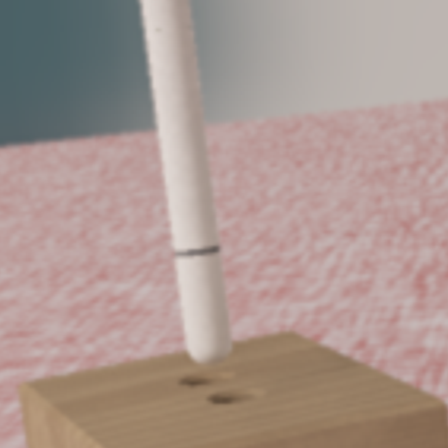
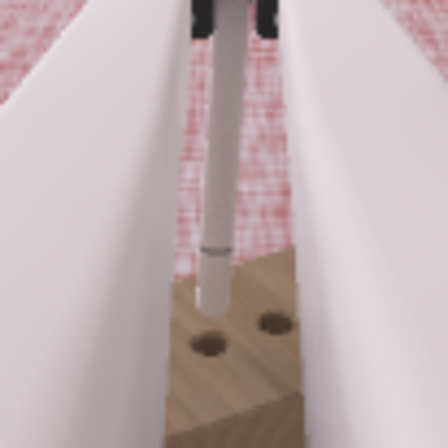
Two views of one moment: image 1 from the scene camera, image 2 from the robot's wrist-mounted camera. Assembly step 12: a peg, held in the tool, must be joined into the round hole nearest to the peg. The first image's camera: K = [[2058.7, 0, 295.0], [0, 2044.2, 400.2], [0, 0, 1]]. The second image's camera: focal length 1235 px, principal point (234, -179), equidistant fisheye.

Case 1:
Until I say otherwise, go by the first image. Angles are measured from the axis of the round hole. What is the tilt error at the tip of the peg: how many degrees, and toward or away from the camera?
3° toward the camera
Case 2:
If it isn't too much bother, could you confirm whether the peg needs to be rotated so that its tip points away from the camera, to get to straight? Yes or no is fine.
Yes
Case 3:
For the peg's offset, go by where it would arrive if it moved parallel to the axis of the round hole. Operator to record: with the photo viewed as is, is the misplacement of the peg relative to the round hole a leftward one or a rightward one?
Leftward
